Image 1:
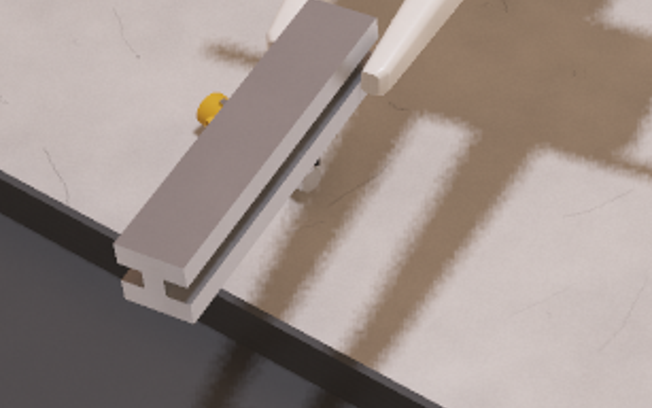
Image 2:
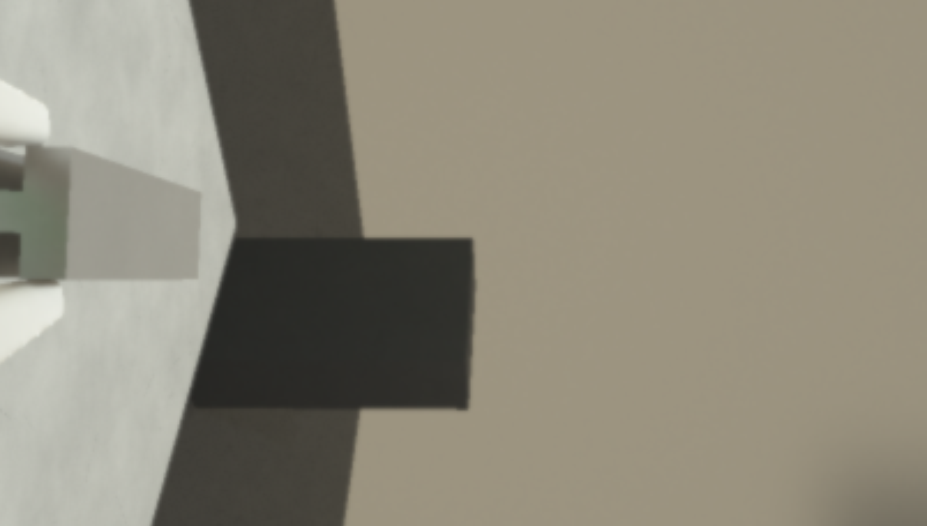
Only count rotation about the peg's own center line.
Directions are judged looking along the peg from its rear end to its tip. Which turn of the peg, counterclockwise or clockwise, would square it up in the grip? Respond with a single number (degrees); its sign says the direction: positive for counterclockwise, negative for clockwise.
5.6
